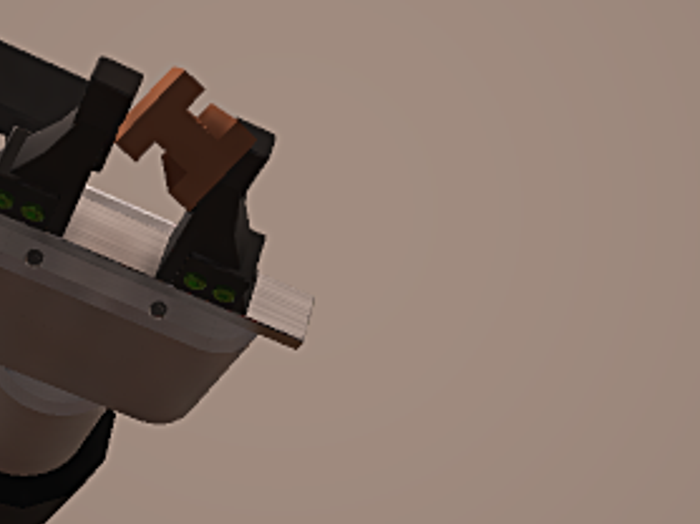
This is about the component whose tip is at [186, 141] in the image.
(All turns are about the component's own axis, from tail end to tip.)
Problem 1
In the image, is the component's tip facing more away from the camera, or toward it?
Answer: Toward

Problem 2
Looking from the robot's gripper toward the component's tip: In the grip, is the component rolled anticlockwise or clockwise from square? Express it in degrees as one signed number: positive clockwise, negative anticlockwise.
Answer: -19
